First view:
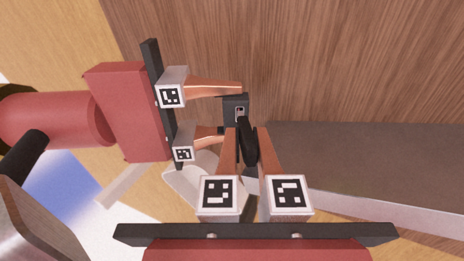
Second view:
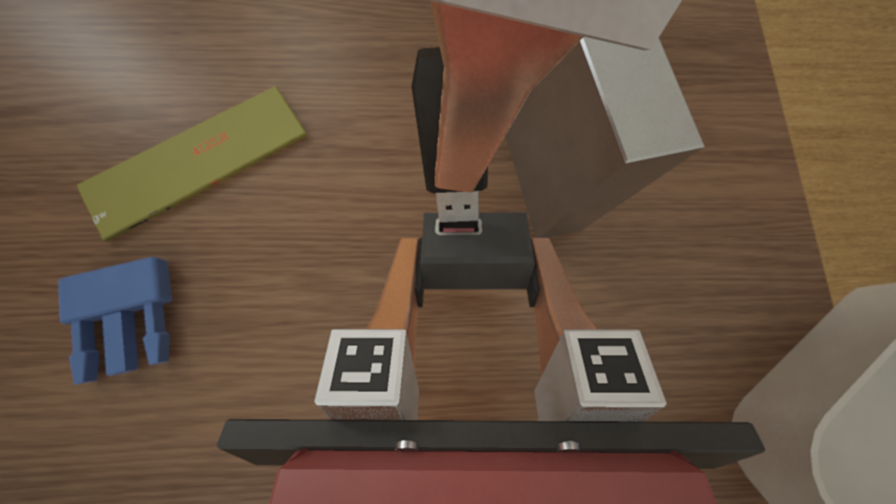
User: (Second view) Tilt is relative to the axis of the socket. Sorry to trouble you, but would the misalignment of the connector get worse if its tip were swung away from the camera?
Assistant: No
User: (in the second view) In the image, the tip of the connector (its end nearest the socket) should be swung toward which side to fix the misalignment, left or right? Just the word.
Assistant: left
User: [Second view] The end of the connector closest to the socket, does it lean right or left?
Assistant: It leans right.
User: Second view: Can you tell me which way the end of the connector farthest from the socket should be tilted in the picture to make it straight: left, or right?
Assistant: Right
